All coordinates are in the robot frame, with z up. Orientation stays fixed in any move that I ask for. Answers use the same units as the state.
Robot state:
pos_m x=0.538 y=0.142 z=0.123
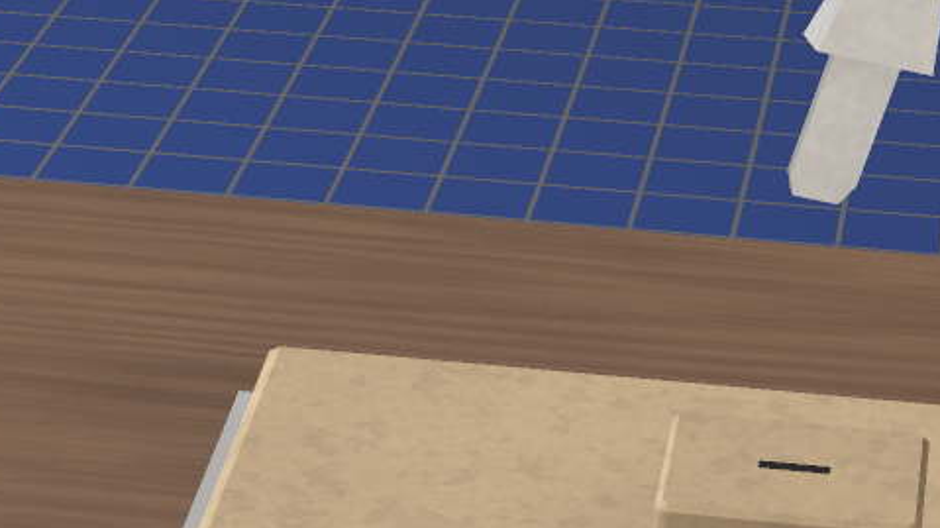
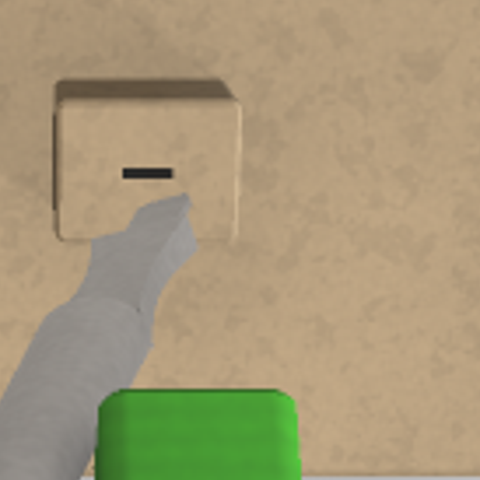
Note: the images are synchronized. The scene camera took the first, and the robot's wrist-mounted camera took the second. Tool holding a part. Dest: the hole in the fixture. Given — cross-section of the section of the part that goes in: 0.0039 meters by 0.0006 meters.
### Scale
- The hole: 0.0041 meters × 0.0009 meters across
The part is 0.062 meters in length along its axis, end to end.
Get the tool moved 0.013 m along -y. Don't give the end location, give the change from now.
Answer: x=0.000 y=-0.013 z=0.000
